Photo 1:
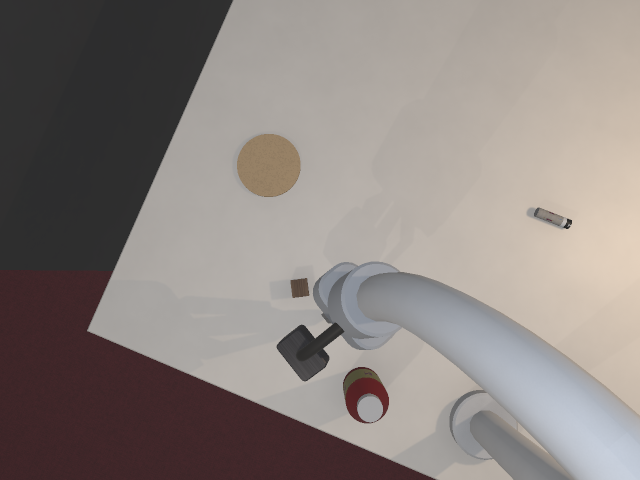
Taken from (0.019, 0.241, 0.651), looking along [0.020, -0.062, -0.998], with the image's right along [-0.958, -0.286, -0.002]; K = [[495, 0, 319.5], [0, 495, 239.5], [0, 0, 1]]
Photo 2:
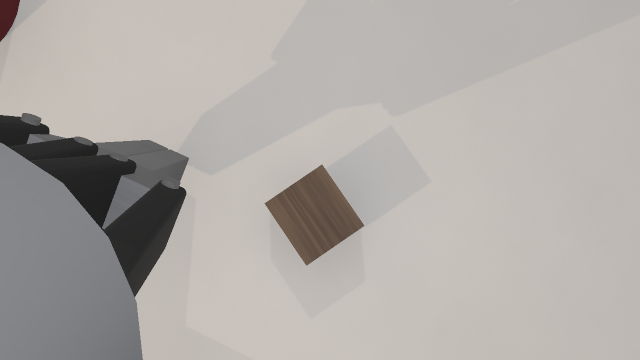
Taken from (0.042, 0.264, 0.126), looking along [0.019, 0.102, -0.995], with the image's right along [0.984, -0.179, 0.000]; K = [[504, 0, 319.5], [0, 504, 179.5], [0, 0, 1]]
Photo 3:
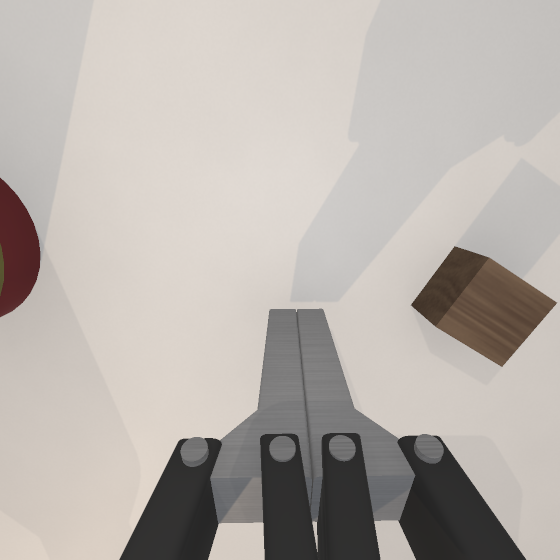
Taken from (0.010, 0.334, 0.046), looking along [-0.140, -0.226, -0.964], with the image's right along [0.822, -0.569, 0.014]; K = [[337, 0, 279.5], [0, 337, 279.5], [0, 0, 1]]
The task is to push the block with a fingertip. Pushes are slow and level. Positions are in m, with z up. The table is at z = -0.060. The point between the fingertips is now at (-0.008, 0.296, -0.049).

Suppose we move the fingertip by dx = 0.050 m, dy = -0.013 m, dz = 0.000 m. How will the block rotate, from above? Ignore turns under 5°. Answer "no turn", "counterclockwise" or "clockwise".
clockwise
